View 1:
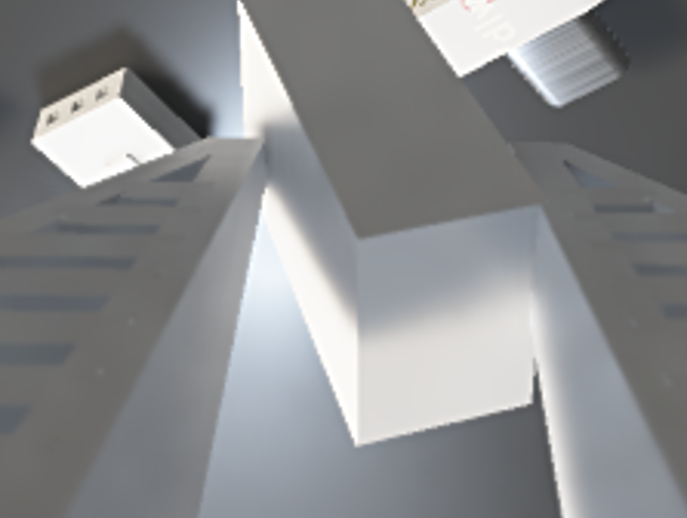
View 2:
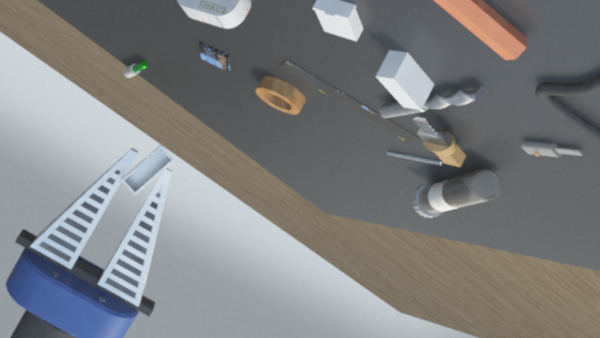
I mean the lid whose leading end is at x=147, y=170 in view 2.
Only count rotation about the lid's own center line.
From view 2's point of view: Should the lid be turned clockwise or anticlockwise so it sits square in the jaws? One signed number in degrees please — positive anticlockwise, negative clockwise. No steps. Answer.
19
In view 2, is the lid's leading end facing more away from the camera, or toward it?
Toward
